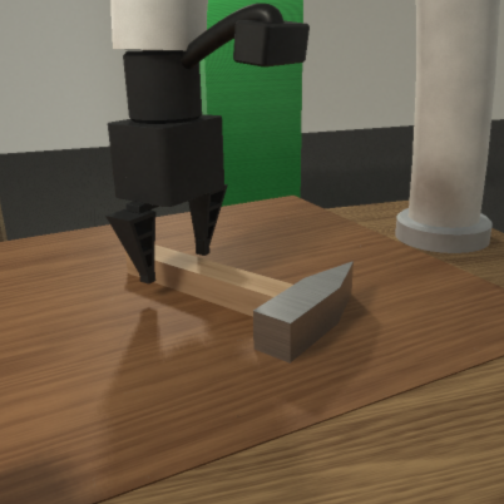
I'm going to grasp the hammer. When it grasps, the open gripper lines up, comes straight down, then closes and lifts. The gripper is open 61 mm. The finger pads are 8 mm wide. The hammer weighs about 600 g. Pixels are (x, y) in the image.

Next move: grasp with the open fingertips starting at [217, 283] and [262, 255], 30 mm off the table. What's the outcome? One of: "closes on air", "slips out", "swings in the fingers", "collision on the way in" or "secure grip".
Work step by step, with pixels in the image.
Way in: clear.
Between the pads: nothing. They close 8 mm short of it.
Answer: closes on air
